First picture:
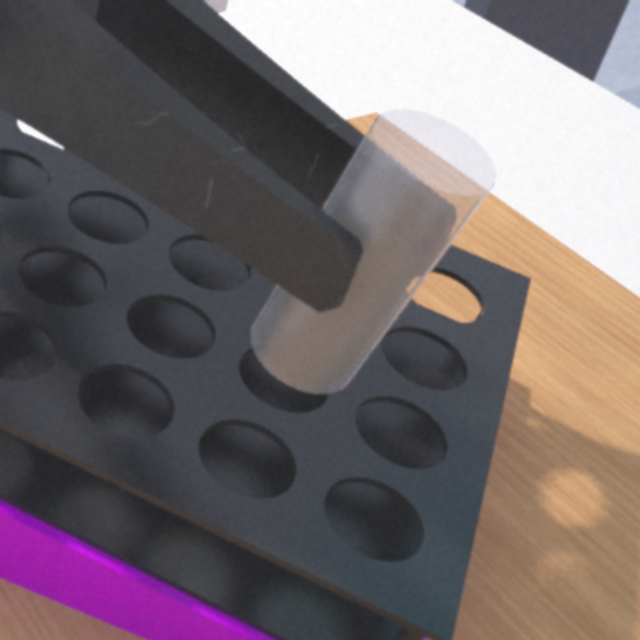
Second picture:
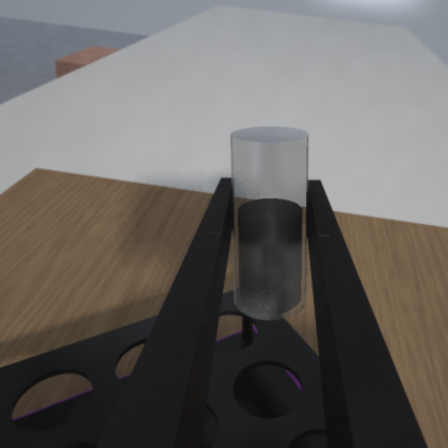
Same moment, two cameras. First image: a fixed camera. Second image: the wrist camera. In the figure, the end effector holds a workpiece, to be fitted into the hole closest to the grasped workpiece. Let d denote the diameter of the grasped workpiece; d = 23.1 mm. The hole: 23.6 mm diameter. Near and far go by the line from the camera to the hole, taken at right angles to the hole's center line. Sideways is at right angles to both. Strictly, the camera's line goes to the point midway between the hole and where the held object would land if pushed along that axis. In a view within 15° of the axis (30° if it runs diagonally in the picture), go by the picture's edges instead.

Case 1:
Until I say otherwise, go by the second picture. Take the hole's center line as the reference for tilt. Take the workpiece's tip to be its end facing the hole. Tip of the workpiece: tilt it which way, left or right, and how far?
2° to the left

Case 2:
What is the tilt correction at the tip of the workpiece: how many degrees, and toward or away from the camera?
4° away from the camera

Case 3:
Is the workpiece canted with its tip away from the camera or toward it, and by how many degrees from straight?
Tip toward the camera, 4°
